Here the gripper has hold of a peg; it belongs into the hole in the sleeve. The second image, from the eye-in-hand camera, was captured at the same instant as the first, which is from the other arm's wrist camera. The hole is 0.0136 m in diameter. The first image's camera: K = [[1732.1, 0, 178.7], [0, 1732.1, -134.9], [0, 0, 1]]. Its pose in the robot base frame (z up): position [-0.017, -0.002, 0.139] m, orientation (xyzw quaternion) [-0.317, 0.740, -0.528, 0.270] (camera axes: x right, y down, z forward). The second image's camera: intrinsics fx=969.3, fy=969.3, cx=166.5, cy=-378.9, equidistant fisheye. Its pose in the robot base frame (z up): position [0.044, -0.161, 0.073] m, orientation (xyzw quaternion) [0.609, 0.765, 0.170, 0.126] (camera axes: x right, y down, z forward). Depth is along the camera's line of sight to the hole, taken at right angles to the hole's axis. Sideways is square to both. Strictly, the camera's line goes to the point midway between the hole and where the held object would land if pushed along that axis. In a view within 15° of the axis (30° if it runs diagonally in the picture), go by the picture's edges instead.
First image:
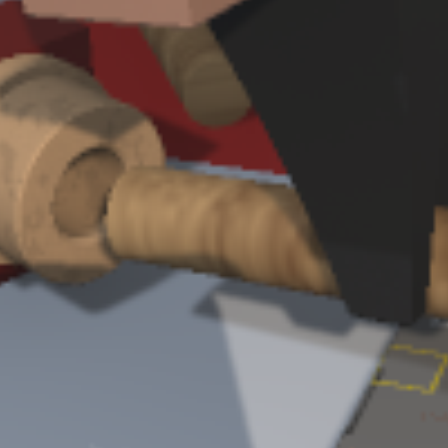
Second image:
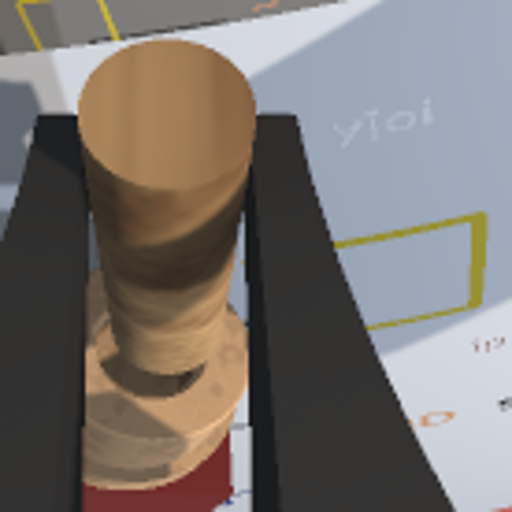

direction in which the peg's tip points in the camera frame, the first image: [-0.80, -0.01, 0.61]
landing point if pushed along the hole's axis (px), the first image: (94, 190)
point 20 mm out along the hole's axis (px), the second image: (187, 284)
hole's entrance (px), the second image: (149, 347)
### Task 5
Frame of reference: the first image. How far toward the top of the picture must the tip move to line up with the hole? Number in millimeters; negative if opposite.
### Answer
-0.5
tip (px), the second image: (166, 325)
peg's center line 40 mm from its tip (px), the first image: (384, 252)
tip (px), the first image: (136, 212)
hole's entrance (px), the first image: (94, 194)
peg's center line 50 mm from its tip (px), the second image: (166, 145)
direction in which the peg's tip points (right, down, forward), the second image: [0.00, 0.85, 0.52]
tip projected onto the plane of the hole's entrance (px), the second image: (149, 352)
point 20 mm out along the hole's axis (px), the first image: (185, 242)
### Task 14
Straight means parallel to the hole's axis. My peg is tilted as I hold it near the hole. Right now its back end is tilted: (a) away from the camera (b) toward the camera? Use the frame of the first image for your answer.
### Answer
a
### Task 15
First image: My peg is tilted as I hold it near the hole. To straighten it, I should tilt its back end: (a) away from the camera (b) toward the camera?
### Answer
b
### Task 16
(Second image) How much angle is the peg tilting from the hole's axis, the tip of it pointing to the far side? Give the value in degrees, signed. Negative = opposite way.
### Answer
12.4
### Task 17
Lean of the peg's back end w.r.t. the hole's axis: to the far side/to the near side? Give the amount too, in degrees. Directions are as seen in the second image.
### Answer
near side, 12.4 deg
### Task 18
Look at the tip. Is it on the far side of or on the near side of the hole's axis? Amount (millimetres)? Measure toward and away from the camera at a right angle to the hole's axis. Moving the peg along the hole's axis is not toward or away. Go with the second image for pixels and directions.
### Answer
near side, 0.7 mm
